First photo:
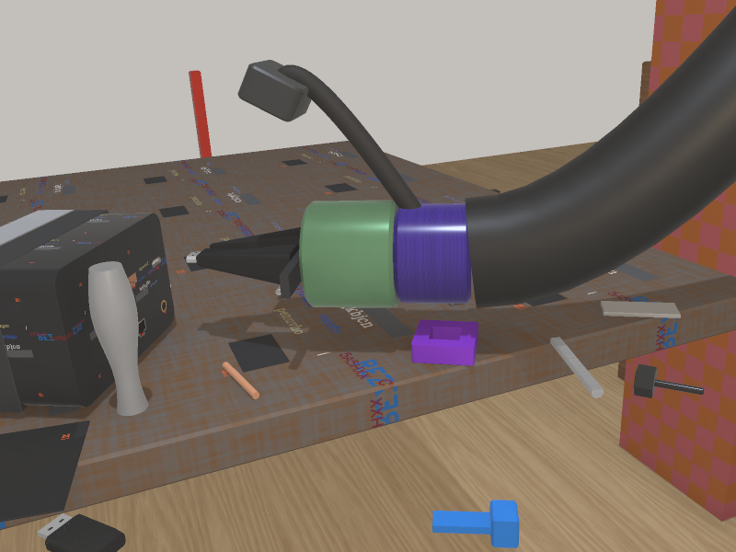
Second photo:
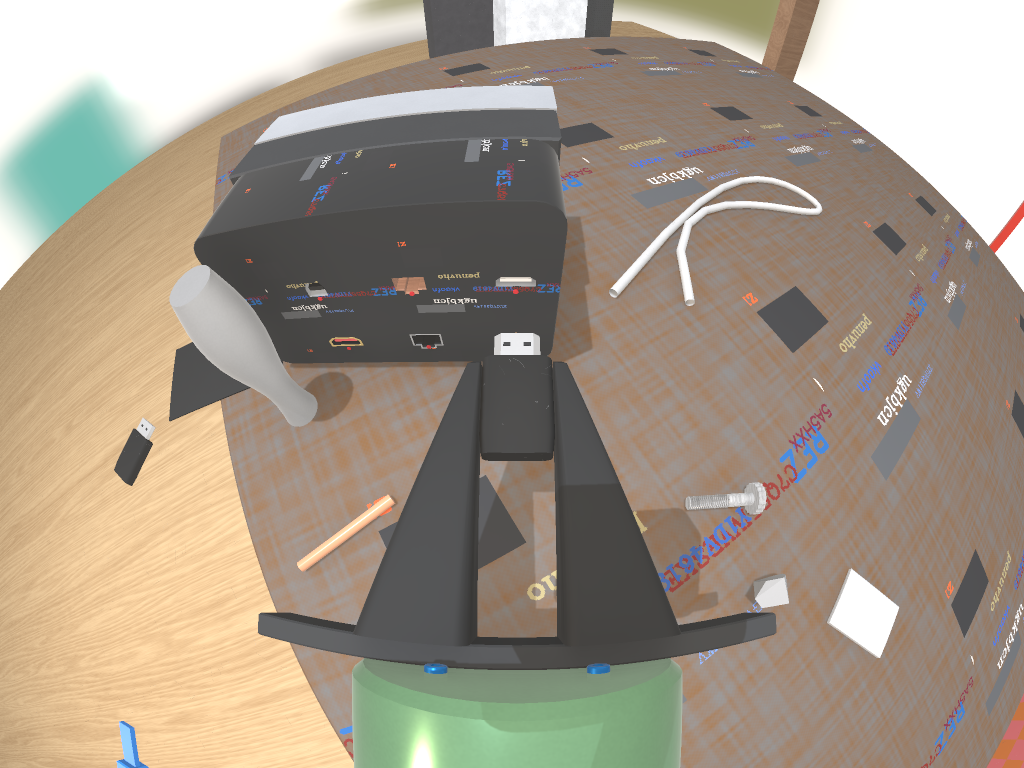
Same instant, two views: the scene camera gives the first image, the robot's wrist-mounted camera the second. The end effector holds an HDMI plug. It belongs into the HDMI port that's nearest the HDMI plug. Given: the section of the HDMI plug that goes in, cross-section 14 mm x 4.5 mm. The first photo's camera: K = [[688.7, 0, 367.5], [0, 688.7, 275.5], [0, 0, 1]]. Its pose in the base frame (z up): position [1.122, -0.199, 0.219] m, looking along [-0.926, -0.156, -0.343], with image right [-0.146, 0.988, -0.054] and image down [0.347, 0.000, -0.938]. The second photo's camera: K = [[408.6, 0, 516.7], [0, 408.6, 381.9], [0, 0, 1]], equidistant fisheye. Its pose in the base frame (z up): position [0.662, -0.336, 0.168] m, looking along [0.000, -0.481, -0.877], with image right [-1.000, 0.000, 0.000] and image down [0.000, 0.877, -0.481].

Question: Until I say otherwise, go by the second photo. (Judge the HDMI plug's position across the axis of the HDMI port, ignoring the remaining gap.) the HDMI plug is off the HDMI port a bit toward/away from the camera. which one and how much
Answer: toward, 3.5 mm
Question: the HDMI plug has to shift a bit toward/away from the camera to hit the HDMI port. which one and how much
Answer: away, 3.5 mm
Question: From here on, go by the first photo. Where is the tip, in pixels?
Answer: [189, 256]
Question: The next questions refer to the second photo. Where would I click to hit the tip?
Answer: [517, 336]
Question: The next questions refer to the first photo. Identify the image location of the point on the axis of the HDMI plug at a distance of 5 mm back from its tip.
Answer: [196, 256]
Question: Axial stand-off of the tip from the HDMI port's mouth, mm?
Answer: 26.6 mm
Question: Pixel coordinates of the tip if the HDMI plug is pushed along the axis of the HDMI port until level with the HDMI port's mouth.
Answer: [155, 256]
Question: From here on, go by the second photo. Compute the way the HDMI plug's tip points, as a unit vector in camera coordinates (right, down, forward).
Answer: [0.00, -0.88, 0.48]
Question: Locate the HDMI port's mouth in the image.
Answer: [515, 281]
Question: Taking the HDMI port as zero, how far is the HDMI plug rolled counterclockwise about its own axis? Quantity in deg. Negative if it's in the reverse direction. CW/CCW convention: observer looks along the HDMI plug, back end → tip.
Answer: 0
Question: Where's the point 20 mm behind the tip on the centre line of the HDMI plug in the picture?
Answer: [517, 393]
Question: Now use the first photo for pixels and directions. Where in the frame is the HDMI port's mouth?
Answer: [156, 261]
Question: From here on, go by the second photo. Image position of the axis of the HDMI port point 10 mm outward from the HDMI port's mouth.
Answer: [515, 302]
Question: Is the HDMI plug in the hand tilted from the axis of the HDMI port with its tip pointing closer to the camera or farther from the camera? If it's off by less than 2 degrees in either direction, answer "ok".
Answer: ok
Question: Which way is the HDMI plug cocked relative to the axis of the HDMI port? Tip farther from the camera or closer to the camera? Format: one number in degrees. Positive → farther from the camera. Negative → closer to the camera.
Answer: 0
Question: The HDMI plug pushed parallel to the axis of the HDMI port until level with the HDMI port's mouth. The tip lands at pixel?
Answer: [517, 274]
